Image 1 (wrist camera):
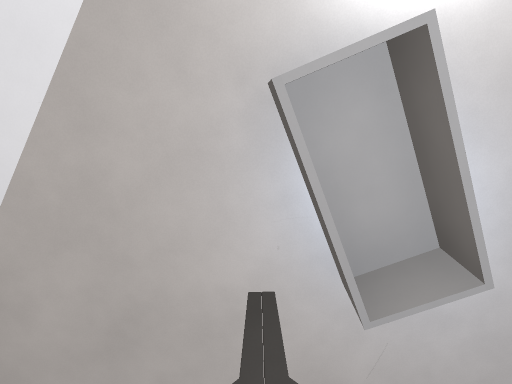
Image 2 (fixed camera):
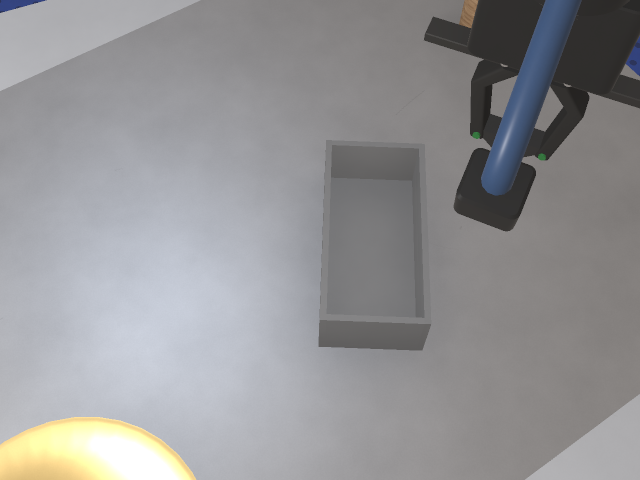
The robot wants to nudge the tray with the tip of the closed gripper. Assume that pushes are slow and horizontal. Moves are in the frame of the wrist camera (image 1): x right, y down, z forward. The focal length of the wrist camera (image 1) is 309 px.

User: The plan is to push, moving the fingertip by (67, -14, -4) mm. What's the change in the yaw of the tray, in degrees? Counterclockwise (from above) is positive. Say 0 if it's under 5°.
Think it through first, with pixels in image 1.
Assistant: The push goes from (261, 303) to (393, 278).
In image 1, it goes mostly right.
The center of mass is at (373, 179). Projected to the push's height, it's at (390, 191).
The push's line passes below the center of mass.
Pushing right, below the center of mass, turns it counterclockwise.
Answer: 20

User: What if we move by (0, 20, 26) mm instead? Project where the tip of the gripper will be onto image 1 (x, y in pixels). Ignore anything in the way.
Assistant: (260, 320)

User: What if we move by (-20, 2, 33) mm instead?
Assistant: (229, 286)

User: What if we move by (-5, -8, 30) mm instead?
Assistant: (253, 272)

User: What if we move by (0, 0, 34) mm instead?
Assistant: (260, 284)
